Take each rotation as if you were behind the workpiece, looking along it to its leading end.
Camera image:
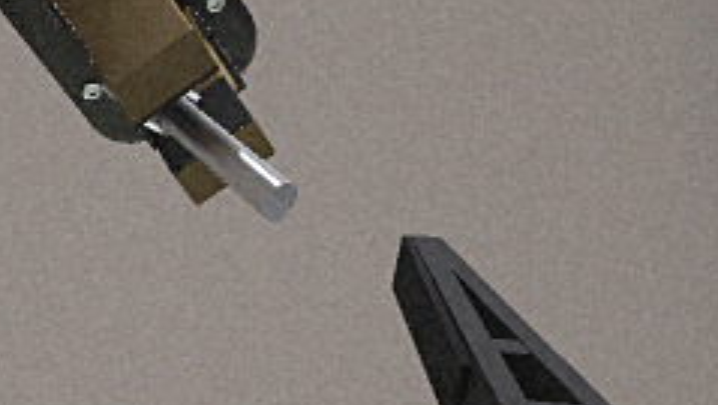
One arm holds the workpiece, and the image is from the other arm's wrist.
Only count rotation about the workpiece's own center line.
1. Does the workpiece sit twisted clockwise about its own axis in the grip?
Yes
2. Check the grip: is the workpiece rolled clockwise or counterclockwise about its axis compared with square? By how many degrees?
20° clockwise
